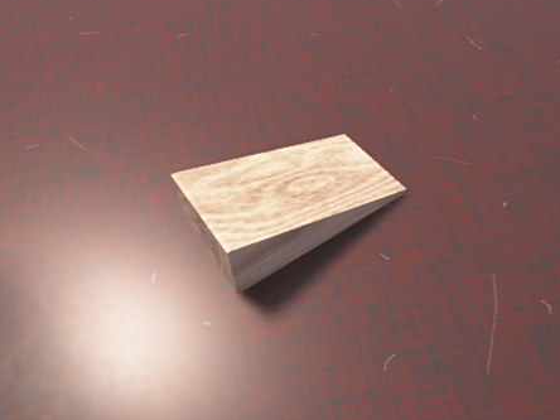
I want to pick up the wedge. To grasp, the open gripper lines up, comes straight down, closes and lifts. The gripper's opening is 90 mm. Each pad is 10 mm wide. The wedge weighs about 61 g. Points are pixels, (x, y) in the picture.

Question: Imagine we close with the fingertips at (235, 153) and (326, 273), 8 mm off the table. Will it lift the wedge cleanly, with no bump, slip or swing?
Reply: Yes
